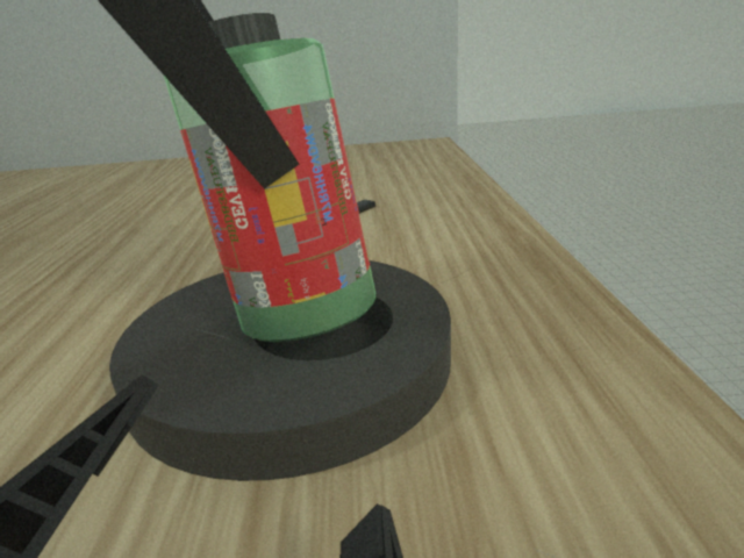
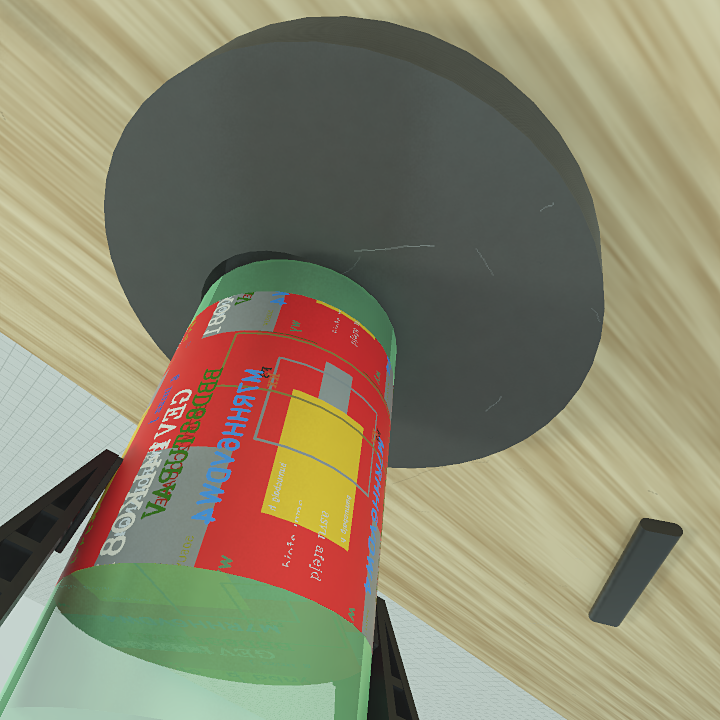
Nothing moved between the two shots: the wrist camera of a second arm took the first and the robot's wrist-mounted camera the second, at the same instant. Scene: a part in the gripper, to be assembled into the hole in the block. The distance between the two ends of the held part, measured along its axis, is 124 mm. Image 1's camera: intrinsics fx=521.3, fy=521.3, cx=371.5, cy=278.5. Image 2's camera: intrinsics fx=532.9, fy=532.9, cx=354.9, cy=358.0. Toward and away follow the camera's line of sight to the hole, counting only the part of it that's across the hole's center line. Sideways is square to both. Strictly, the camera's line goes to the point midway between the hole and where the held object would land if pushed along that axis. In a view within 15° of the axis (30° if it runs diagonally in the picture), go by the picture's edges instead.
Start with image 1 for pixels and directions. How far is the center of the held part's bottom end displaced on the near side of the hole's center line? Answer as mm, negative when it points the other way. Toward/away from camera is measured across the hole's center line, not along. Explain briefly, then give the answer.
Image 1: leading end at (309, 311), hole at (323, 320)
Image 2: leading end at (298, 339), hole at (291, 335)
Let g be the gap along the axis, d the offset away from image 1's camera, and s the offset to the right in image 1
s ≈ -5.7 mm
In image 1 it looks 5.1 mm out along the axis: 0.87 g + 0.49 d + 0.01 s = 5.1
In image 2 it looks 2.4 mm across the axis (right is positive): 0.98 d - 0.2 s = 2.4
Solving: g = 5.2 mm, d = 1.3 mm
Answer: -1.3
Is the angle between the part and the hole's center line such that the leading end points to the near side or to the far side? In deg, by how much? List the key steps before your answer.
If it were straight, the part would be seen about 62° from end-on
It's seen about 69° from end-on
Its rear end leans 69 - 62 = 7° to the far side, so its leading end points to the near side
Answer: Near side, 7°
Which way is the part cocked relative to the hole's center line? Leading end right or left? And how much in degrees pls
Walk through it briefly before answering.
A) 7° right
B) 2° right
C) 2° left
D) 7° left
Leading end at (309, 311)
50 mm back along its center line: (283, 207)
If it were straight, that would be at (296, 208)
The difference has a component of 13.3 px left
At about 2.34 px/mm, that's 13.3 / 2.34 = 5.7 mm
Its rear end leans asin(5.7 / 50) = 7° that way, so its leading end points right
Answer: A
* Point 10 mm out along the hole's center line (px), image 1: (321, 302)
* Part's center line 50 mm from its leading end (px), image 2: (261, 470)
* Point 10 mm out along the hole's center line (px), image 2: (280, 355)
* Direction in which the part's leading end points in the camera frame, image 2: [0.11, -0.69, 0.71]
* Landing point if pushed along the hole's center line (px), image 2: (303, 329)
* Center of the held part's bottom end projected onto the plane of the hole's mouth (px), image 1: (311, 321)
